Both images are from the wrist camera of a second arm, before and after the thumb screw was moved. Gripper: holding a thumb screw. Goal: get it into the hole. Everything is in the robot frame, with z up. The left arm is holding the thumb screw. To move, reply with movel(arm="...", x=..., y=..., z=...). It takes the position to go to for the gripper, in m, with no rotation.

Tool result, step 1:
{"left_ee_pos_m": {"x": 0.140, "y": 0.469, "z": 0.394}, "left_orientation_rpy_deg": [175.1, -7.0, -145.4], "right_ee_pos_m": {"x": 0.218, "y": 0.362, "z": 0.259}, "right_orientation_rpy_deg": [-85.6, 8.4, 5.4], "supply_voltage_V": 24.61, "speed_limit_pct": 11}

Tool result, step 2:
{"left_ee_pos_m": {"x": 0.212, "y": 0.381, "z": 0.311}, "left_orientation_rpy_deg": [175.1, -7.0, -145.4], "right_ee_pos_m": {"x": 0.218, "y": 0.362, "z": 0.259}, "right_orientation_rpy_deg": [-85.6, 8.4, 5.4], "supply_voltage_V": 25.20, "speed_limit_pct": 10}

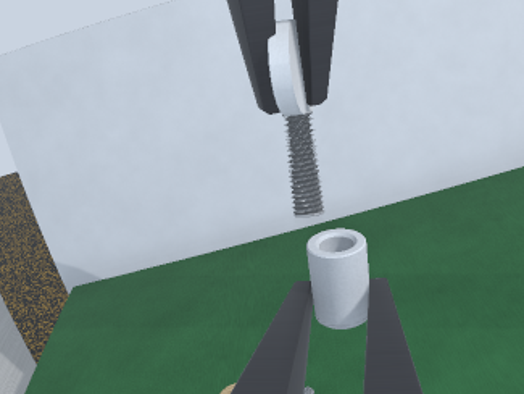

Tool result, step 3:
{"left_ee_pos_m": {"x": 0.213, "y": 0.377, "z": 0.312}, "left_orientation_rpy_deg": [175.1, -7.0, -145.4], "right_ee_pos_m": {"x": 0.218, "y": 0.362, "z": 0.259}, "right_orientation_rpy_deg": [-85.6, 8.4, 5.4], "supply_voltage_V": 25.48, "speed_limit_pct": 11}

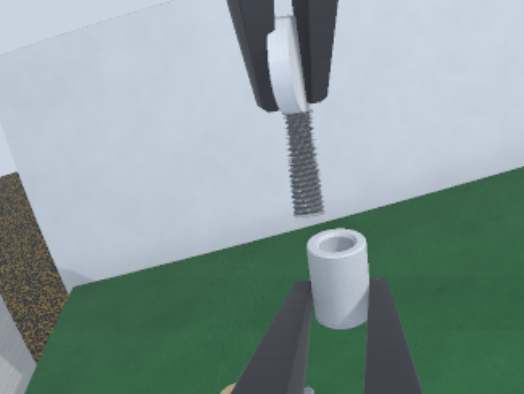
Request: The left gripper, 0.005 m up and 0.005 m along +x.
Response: movel(arm="left", x=0.218, y=0.377, z=0.317)
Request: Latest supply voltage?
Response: 25.48 V
